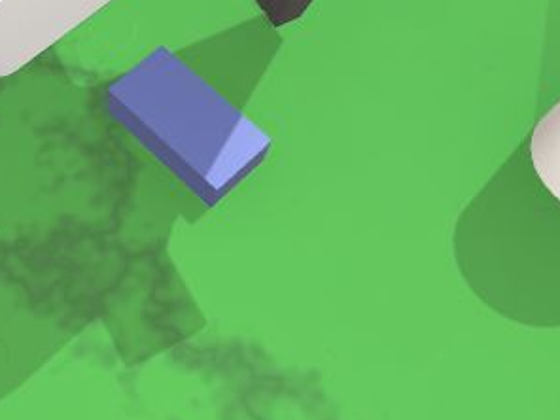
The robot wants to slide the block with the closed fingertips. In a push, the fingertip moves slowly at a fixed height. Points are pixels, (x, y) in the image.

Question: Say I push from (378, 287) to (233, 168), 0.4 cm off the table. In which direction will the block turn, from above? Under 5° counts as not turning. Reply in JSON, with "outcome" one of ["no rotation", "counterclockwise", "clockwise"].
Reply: {"outcome": "no rotation"}

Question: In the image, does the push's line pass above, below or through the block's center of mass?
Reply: Through it

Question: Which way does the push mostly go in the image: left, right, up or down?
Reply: left
